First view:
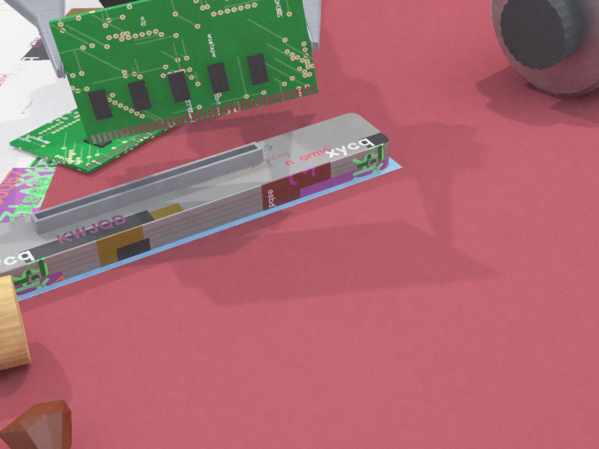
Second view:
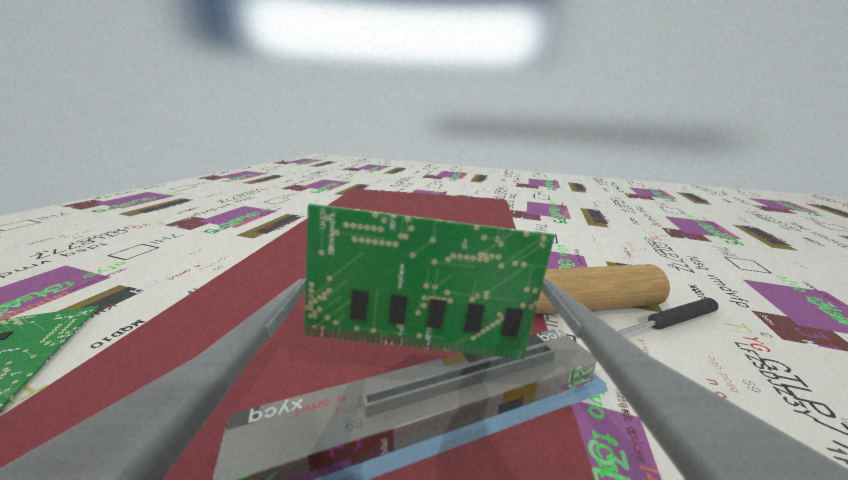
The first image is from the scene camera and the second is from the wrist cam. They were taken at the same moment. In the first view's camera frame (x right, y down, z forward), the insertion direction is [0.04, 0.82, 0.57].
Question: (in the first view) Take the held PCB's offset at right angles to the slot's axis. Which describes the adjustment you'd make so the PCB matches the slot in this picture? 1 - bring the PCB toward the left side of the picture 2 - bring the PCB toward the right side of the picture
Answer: 1
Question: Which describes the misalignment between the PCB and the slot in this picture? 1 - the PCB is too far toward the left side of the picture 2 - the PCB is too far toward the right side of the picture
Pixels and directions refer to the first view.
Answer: 2
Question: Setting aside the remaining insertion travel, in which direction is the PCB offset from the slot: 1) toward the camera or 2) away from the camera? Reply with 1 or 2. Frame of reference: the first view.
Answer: 2
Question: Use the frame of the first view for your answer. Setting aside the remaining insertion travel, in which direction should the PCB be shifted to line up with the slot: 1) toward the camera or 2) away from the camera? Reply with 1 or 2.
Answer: 1
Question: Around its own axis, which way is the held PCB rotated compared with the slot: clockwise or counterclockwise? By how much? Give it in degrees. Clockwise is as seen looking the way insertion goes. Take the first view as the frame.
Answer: 21° clockwise
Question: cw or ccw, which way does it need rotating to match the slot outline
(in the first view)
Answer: ccw
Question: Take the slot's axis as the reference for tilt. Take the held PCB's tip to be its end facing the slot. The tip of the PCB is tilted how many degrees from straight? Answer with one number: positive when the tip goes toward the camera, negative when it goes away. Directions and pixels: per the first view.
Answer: -3°
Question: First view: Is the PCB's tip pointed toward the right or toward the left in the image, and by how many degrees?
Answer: Toward the right, 7°
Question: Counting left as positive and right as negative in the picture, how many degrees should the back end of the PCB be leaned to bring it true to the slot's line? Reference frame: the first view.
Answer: -7°
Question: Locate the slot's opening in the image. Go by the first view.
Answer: [150, 180]
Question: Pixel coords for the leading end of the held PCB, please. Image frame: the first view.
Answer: [204, 118]
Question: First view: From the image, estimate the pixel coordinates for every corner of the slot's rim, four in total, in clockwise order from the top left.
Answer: [34, 214], [253, 144], [258, 148], [38, 219]
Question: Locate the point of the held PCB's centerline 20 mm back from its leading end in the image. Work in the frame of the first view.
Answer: [192, 70]
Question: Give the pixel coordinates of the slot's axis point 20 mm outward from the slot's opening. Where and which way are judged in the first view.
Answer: [143, 131]
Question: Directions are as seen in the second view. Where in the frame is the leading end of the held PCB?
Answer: [415, 346]
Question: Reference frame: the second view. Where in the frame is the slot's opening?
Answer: [467, 370]
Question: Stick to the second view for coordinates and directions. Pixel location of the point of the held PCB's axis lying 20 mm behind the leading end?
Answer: [422, 299]
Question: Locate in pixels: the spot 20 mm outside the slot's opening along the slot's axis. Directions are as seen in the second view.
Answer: [469, 330]
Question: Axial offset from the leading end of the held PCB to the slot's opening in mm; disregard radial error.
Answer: 18.3 mm
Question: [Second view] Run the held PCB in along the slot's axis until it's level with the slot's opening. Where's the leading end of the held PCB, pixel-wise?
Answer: [415, 384]
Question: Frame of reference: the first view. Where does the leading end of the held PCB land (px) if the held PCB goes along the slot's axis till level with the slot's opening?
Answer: [209, 161]
